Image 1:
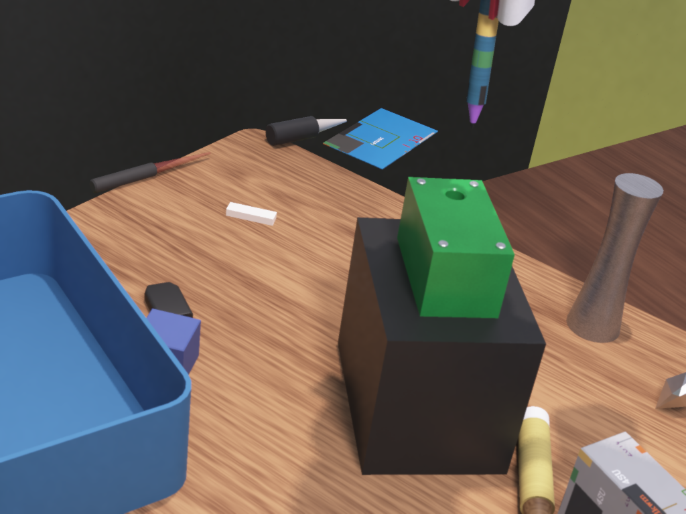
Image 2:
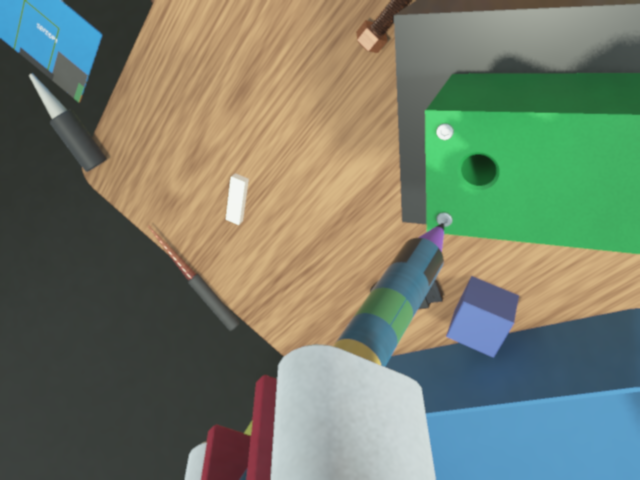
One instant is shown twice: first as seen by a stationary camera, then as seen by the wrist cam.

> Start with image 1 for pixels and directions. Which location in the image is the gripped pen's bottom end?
(472,128)
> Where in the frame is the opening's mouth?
(455,194)
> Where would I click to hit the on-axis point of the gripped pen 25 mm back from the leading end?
(479,78)
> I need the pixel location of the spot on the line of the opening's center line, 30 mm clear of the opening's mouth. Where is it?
(466,140)
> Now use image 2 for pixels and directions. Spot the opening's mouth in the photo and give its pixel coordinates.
(478,171)
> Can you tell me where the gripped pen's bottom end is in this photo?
(442,224)
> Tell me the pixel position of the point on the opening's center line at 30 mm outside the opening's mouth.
(457,223)
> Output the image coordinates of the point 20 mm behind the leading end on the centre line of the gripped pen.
(411,273)
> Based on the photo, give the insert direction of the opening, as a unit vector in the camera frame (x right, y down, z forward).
[0.38, -0.50, 0.78]
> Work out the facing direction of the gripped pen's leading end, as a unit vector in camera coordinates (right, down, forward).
[0.47, -0.51, 0.72]
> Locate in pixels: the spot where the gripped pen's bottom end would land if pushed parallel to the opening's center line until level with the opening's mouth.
(469,163)
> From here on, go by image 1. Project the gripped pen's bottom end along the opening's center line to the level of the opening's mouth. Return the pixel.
(458,191)
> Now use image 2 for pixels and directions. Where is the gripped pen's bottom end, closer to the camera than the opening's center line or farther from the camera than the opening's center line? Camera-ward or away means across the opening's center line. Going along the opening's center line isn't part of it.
Closer
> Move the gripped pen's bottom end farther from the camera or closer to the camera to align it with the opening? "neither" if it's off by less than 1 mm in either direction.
Farther
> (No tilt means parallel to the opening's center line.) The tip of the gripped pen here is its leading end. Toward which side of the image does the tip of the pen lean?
Right
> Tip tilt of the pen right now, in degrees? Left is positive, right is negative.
-5°
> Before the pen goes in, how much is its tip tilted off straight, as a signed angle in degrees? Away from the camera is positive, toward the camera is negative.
-4°
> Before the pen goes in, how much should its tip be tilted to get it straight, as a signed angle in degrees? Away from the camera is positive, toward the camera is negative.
+4°
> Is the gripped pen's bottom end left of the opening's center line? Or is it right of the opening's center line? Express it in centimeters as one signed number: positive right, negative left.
-0.30
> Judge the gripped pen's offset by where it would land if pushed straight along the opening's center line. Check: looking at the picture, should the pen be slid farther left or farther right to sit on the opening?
Farther right
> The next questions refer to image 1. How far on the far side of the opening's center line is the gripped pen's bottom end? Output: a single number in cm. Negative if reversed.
0.30
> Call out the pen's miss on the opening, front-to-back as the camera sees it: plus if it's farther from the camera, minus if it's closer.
+3.0 mm
